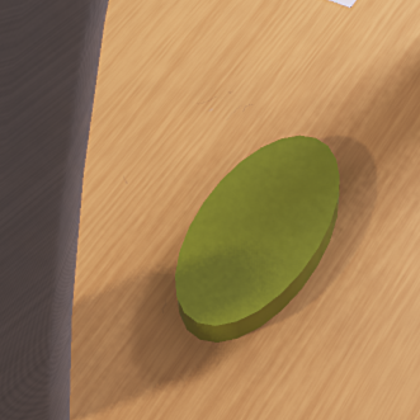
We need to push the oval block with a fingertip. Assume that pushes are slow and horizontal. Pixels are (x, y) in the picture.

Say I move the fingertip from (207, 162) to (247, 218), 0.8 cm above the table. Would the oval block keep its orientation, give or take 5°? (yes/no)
yes
